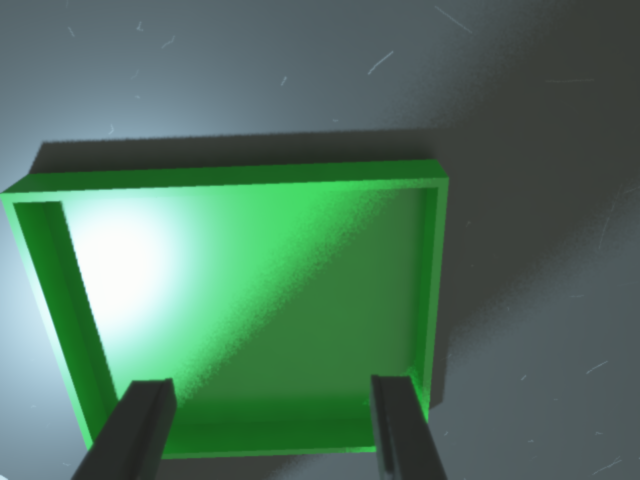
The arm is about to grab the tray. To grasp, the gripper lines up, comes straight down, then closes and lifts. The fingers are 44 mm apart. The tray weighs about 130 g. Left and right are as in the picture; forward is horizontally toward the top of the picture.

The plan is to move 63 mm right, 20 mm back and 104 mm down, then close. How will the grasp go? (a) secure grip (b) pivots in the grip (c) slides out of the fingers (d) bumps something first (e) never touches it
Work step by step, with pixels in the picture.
Open fingertips: (387, 249) and (490, 247)
Their height above the table: 29 mm
Way in: clear.
Between the pads: nothing. They close 6 mm short of it.
Answer: e

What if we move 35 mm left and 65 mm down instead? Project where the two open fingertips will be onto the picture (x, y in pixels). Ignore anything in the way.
(118, 253) and (248, 251)

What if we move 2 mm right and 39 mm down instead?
(212, 295) and (361, 293)
